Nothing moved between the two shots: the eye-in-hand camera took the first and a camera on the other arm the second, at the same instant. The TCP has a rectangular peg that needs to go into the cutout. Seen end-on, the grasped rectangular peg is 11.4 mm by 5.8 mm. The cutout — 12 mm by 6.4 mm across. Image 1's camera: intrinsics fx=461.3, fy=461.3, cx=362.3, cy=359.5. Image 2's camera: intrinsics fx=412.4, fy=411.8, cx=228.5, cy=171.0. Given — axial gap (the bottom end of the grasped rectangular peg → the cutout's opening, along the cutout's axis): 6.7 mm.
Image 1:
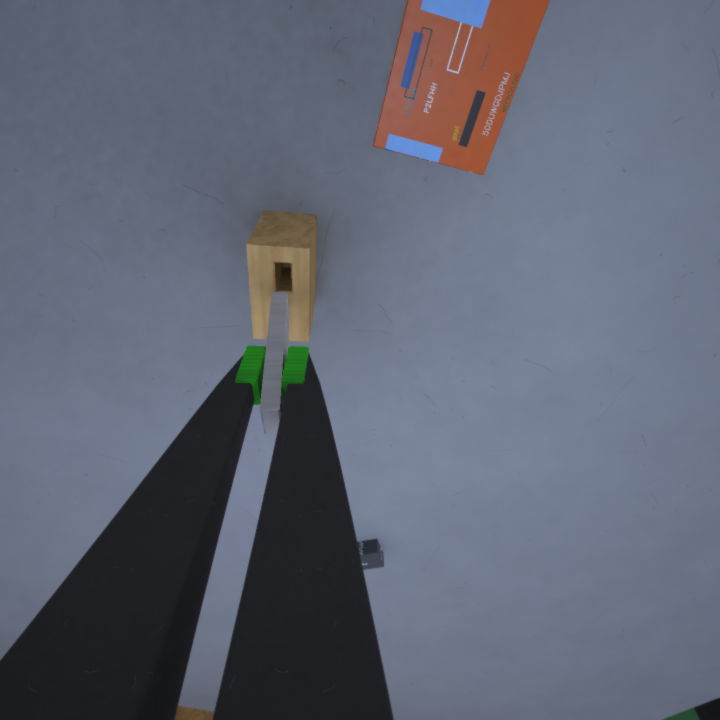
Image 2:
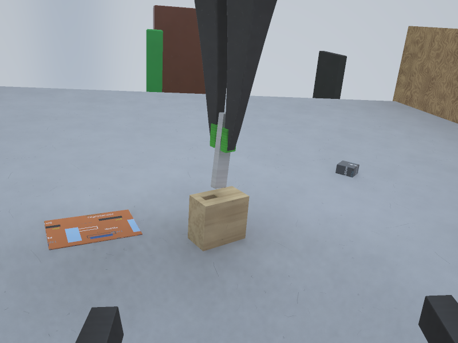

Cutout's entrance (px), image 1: [283, 277]
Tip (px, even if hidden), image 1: [280, 303]
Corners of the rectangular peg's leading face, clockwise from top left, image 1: [273, 292], [285, 291], [288, 313], [276, 313]
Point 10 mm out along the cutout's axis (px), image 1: [279, 289]
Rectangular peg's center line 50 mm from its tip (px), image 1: [273, 398]
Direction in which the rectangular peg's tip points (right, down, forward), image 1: [-0.08, -0.68, 0.73]
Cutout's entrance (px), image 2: [209, 196]
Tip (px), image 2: [218, 187]
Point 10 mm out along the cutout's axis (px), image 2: [210, 185]
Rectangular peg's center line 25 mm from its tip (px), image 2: [222, 156]
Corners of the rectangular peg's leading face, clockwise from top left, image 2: [211, 187], [221, 186], [225, 187], [215, 188]
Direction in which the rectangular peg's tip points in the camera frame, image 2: [-0.12, 0.97, 0.21]
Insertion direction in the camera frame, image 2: [-0.07, 0.93, 0.35]
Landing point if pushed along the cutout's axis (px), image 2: [217, 195]
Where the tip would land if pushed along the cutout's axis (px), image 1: [283, 294]
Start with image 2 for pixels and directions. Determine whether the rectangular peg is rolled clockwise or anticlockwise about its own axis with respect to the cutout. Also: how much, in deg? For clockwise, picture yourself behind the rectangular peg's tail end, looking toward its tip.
Anticlockwise, 3°
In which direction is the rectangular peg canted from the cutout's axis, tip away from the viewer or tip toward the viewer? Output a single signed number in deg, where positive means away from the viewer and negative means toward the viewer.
-8
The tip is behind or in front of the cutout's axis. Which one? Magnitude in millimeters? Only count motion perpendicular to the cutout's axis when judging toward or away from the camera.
Behind, 4.2 mm
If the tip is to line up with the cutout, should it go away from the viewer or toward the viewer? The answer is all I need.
Toward
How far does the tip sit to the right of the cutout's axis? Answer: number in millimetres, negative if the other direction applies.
6.2
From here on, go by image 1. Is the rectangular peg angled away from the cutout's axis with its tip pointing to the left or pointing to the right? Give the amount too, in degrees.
Left, 7°
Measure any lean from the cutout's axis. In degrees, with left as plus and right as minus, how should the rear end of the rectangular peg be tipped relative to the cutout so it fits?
+7°
